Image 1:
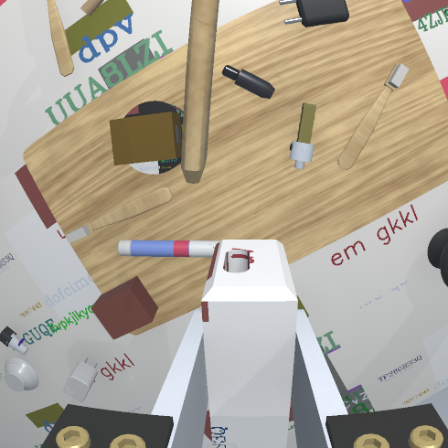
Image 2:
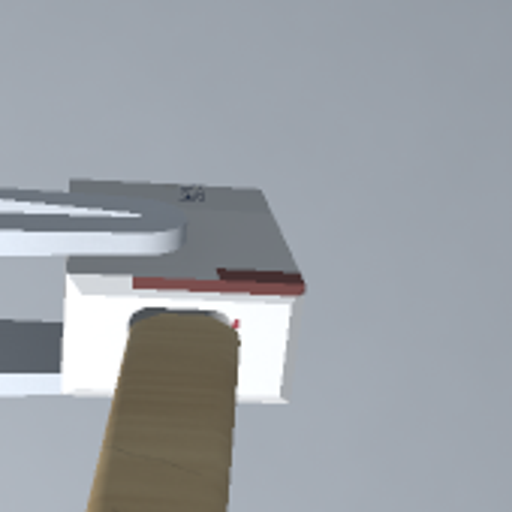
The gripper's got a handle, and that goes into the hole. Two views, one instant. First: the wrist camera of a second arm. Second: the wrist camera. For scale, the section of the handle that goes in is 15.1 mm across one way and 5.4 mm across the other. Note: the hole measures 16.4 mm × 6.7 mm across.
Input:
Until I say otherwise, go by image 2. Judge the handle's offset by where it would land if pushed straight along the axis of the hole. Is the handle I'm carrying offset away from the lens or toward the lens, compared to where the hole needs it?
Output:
It's offset toward the lens.
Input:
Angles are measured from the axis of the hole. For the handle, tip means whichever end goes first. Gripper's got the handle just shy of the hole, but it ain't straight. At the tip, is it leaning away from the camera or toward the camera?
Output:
Toward
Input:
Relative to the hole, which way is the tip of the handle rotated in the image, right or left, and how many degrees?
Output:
Right, 10 degrees
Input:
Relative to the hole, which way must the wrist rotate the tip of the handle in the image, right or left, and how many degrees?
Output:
Left, 10 degrees
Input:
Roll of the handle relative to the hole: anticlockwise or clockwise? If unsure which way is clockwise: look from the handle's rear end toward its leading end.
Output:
Anticlockwise
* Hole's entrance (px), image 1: [237, 260]
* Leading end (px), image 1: [193, 177]
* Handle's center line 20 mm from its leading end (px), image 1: [198, 95]
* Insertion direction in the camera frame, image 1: [0.01, 0.96, 0.27]
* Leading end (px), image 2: [186, 324]
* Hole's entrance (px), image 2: [179, 328]
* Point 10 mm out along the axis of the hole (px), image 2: [184, 355]
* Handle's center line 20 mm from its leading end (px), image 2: [174, 402]
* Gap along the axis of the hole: 22.1 mm
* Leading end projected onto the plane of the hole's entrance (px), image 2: [174, 267]
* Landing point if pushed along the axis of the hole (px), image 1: [197, 262]
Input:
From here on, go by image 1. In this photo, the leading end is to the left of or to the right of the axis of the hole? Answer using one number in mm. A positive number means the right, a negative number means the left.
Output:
-10.3
